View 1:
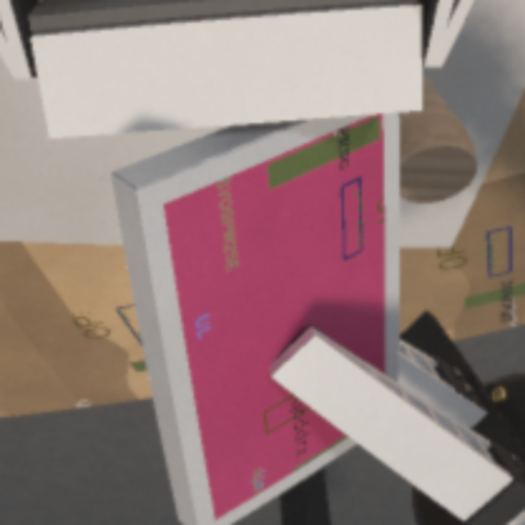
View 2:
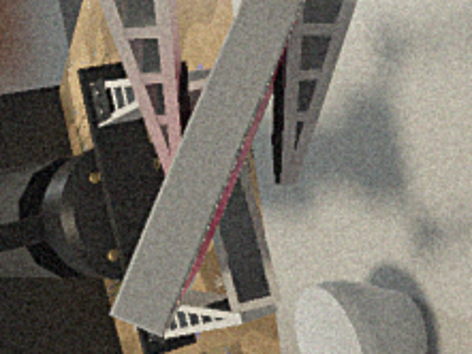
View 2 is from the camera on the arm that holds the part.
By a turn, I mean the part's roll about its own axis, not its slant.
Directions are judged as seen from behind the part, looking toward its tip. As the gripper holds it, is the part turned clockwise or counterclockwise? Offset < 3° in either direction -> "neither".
clockwise
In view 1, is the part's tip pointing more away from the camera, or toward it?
toward
